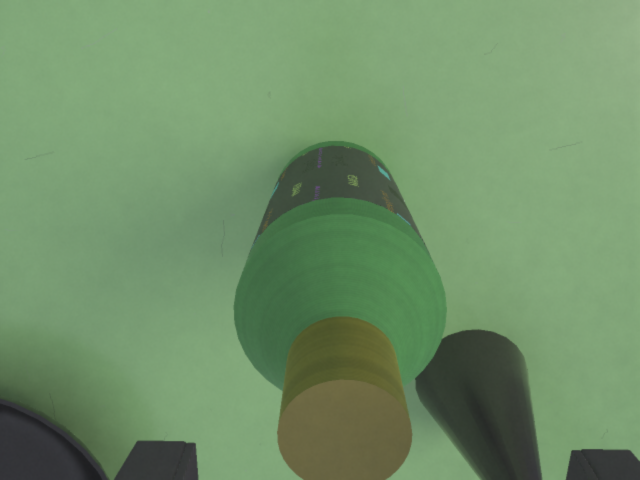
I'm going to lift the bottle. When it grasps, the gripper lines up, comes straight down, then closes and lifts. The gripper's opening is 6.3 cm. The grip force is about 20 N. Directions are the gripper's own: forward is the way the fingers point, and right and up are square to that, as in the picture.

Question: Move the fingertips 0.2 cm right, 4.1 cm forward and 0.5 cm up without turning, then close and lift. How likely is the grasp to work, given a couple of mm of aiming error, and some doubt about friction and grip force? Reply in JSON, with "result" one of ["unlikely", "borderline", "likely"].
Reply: {"result": "borderline"}
